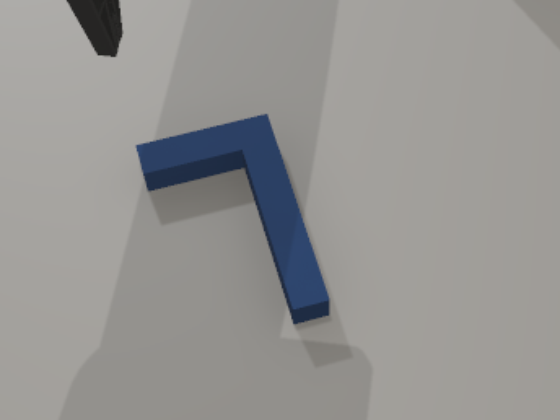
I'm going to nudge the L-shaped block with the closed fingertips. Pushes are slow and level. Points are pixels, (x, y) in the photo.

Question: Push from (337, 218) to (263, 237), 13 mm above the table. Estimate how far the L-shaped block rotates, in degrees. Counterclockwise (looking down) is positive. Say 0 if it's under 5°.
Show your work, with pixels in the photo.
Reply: In the photo, it goes mostly left.
The center of mass is at (251, 196).
The push's line passes below the center of mass.
Pushing left, below the center of mass, turns it clockwise.
Answer: -22
